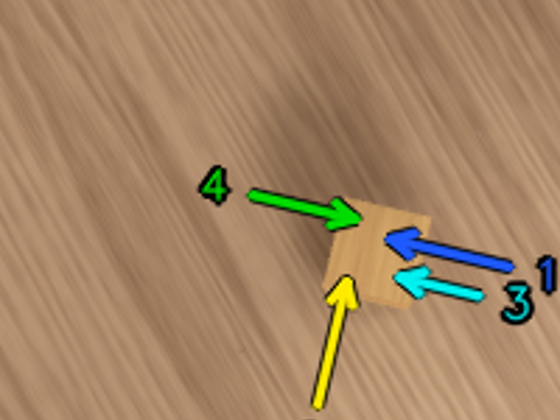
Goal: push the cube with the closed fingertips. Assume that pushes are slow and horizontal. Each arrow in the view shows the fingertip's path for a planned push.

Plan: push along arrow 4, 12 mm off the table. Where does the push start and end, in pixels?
From (252, 195) to (354, 219)

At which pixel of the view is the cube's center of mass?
(375, 255)

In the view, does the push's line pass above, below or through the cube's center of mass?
Above it

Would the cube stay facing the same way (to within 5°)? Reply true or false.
false
